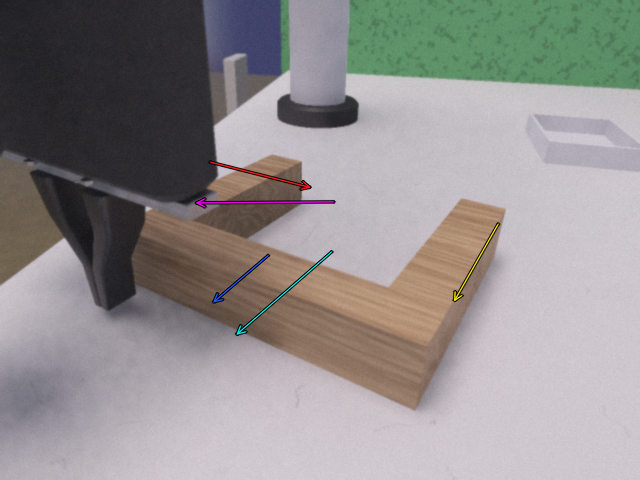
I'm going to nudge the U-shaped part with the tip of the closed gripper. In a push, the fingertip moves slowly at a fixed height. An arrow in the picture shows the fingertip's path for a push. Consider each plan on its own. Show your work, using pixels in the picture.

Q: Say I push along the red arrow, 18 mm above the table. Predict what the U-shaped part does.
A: Center of mass: (306, 255)
Path: (210, 162) to (309, 187)
Looking along the push, its line passes 68 mm left of the center of mass.
Pushing on the left turns it clockwise.
Answer: It slides, and turns clockwise by about 15° (seen from above).

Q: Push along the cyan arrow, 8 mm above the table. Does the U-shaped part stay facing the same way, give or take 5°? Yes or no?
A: Center of mass: (306, 255)
Path: (331, 251) to (237, 333)
Looking along the push, its line passes 3 mm left of the center of mass.
That leaves almost no lever to turn it.
Answer: Yes
